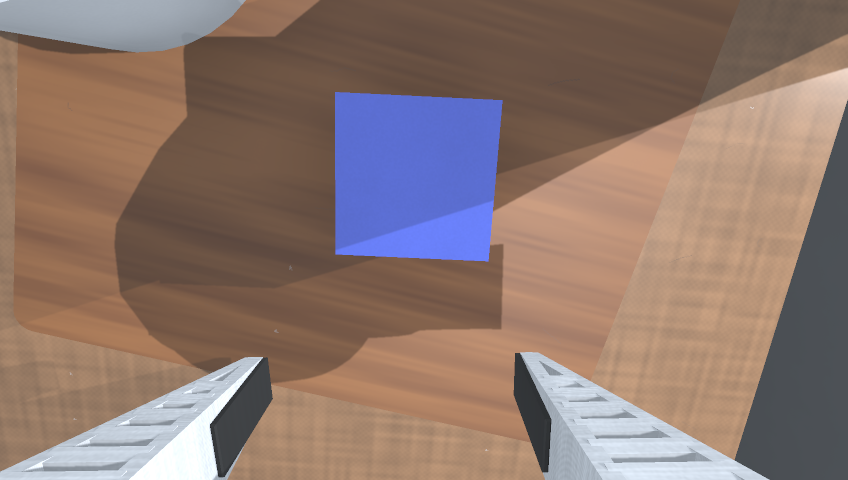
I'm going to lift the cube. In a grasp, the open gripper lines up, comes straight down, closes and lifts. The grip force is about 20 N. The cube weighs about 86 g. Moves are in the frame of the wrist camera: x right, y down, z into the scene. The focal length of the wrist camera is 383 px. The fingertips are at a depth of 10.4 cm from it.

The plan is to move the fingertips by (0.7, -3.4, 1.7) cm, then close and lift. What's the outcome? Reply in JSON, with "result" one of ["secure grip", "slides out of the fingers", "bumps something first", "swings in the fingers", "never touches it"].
{"result": "secure grip"}

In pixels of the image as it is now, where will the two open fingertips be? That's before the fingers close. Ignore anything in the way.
(314, 251) and (523, 247)

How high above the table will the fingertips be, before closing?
3.9 cm
